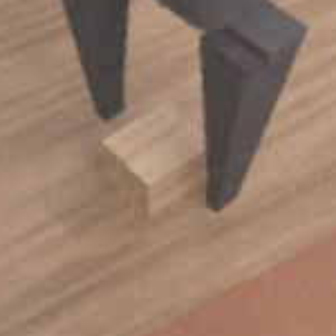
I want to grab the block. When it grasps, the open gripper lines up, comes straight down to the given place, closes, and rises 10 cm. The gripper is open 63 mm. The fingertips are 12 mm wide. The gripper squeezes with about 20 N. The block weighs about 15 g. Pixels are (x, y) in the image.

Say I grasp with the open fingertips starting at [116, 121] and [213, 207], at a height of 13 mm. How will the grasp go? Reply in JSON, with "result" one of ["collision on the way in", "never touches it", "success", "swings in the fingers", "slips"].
{"result": "success"}
